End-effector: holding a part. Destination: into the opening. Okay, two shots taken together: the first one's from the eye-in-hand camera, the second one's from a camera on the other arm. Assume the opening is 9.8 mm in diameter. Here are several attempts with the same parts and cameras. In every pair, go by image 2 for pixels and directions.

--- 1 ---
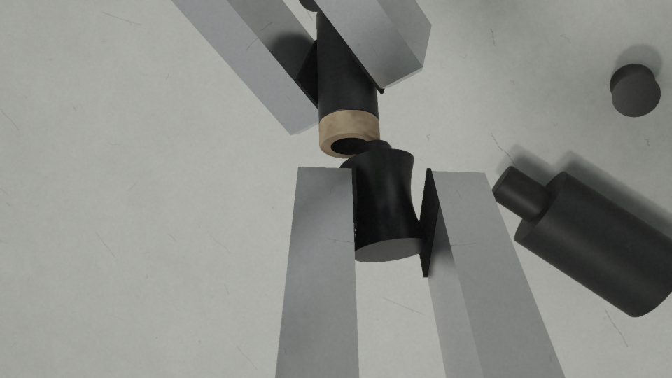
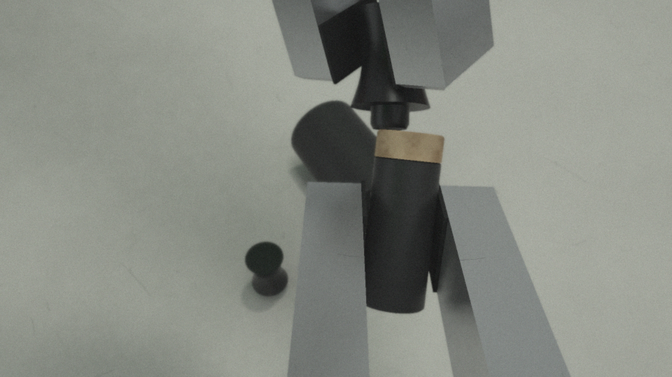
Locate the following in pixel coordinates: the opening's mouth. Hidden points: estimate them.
(410, 133)

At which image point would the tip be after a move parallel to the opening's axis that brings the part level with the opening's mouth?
(389, 131)

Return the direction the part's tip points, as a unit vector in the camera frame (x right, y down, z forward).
[-0.03, 1.00, 0.01]

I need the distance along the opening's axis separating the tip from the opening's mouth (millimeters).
1 mm

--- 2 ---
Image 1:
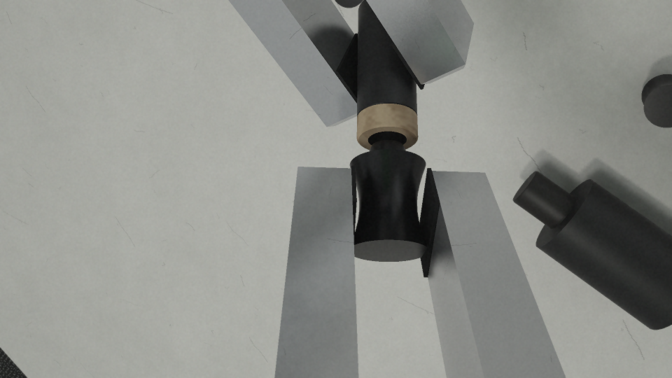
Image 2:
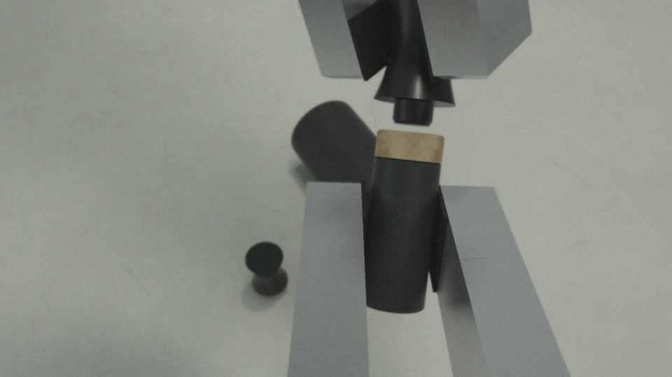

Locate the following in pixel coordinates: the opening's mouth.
(410, 133)

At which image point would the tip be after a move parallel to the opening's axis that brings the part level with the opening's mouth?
(410, 133)

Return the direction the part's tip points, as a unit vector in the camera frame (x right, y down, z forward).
[-0.11, 0.99, 0.07]

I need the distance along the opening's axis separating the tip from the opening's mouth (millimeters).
2 mm

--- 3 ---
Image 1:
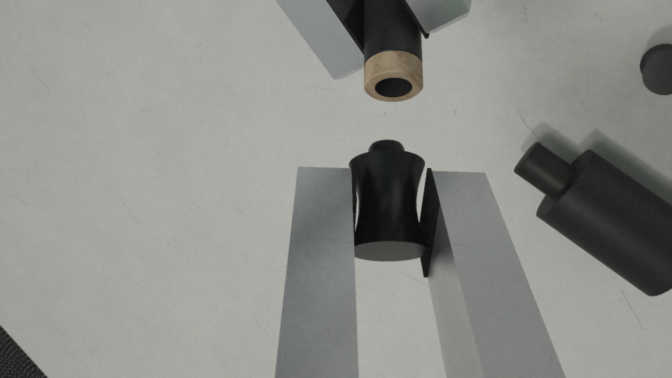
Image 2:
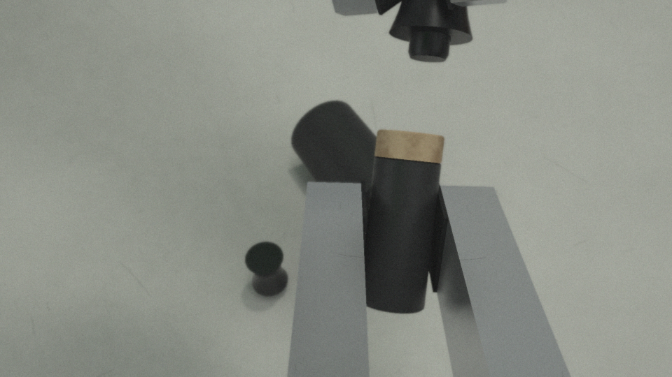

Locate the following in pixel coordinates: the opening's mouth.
(410, 133)

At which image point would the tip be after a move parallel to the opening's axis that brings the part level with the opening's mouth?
(419, 133)

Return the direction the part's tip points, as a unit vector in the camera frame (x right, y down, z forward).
[-0.11, 0.99, 0.05]

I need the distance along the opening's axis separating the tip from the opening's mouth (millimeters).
17 mm

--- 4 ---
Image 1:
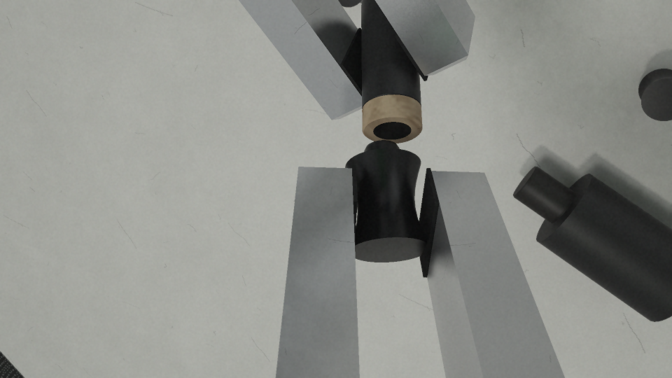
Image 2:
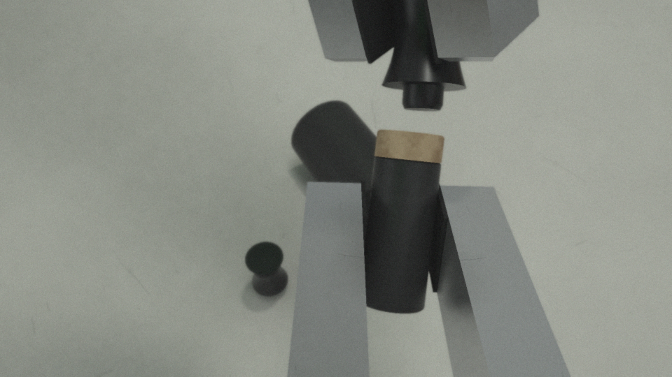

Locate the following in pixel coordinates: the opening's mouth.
(410, 133)

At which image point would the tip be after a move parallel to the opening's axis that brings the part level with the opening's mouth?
(419, 133)

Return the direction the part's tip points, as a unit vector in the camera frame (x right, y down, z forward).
[-0.05, 1.00, 0.06]

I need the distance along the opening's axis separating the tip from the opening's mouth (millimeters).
5 mm
